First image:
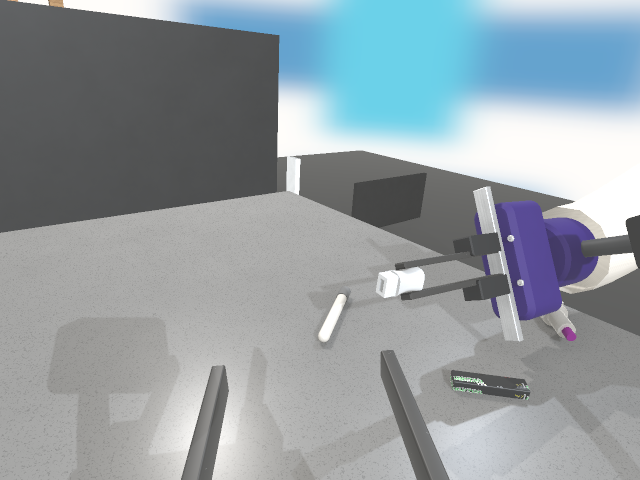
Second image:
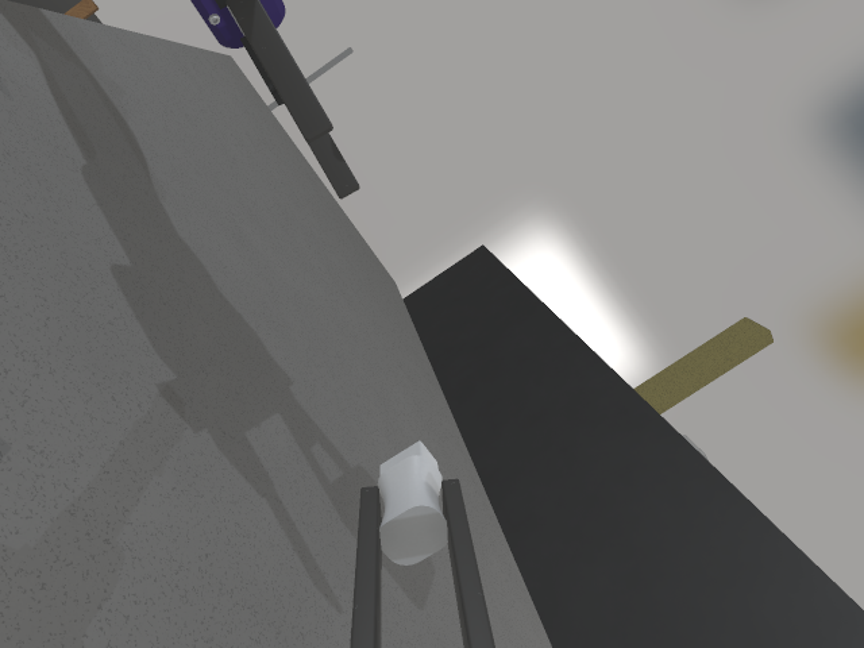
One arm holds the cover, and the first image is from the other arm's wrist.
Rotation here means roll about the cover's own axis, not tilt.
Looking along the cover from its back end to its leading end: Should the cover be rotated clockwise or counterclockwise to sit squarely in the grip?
Clockwise
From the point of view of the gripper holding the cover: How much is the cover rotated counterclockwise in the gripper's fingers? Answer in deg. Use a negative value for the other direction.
30
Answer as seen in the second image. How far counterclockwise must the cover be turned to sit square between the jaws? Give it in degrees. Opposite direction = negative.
-30
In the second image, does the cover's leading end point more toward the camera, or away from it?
Away
